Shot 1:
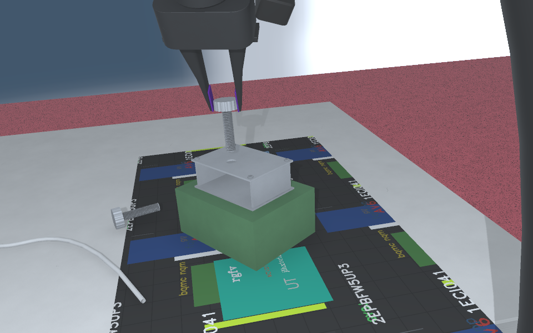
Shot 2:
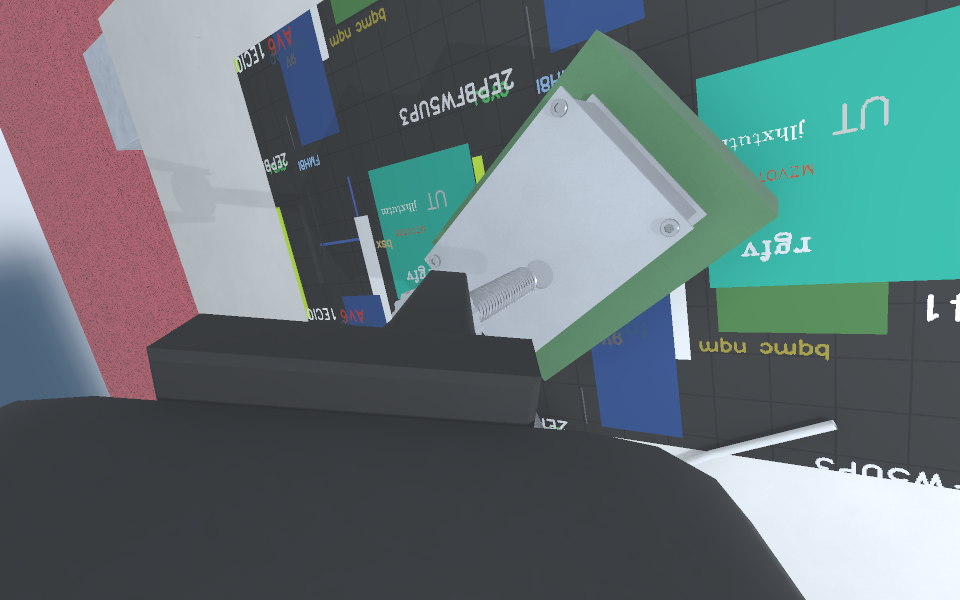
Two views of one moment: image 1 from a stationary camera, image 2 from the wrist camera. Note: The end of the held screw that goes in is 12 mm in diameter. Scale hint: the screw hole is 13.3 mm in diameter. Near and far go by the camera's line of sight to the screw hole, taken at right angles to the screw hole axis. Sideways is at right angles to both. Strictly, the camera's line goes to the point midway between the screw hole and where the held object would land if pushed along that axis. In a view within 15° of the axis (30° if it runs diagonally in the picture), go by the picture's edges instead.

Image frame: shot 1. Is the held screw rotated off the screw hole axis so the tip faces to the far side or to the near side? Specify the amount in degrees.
near side, 2 degrees
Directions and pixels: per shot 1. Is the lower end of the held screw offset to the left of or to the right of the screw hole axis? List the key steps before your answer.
Tip at (231, 150), screw hole at (231, 161)
Gap along the axis ≈ 13.5 mm
Pushed straight in, it lands at (231, 161)
Its miss has a component of 0.8 px right
Scale that way ≈ 0.83 px/mm
Offset = 0.8 / 0.83 = 1.0 mm
So: right
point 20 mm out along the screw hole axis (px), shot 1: (229, 145)
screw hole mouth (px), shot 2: (539, 274)
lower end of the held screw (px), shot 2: (524, 280)
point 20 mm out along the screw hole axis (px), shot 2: (517, 286)
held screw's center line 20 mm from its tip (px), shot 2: (499, 294)
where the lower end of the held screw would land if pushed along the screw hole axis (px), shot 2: (538, 272)
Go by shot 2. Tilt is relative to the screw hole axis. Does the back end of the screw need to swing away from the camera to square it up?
No
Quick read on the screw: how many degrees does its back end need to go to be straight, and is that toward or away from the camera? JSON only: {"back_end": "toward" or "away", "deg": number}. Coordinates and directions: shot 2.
{"back_end": "toward", "deg": 2}
